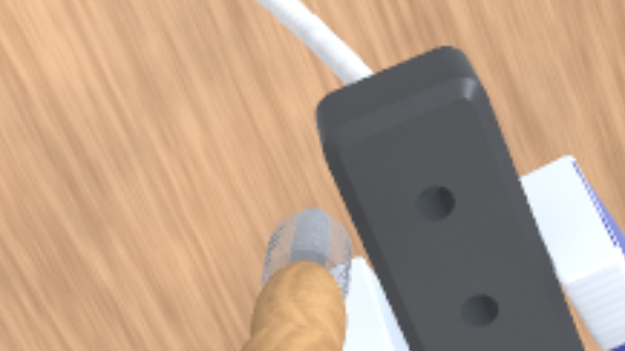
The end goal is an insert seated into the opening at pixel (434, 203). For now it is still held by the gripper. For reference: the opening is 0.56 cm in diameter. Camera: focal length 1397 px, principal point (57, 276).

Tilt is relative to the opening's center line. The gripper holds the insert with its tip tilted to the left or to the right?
The tip is tilted to the right.
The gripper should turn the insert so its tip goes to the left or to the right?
So the tip goes to the left.
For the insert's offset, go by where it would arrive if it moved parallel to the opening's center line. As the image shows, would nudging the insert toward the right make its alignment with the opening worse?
No
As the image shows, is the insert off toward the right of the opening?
No
